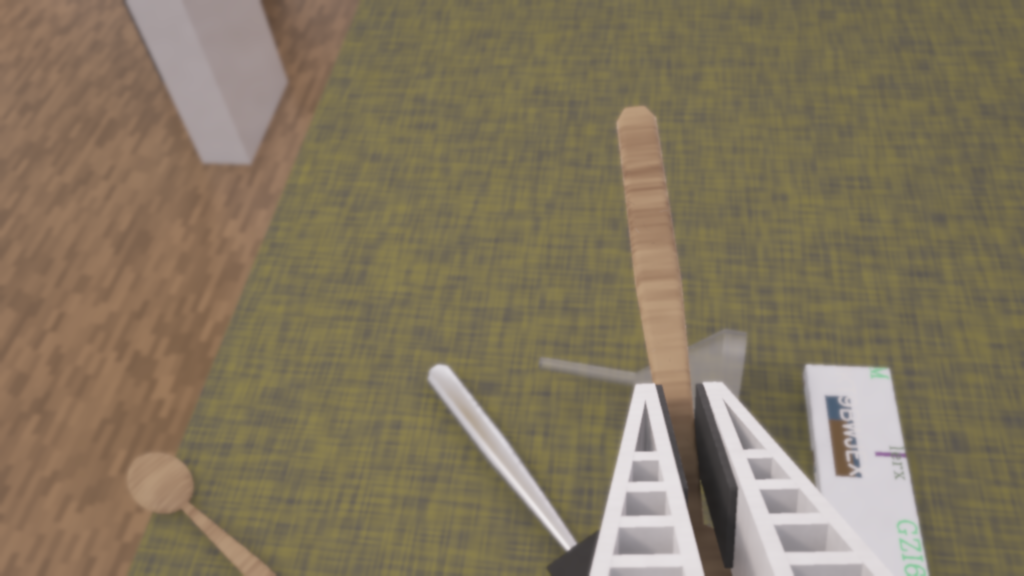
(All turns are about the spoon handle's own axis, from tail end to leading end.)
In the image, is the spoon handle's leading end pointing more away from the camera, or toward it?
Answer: Away
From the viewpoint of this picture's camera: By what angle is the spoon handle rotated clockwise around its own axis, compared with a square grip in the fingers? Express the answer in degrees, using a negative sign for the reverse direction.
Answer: -4.1
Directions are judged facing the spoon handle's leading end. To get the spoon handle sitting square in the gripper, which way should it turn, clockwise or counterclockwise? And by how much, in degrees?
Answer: 4.1 deg counterclockwise
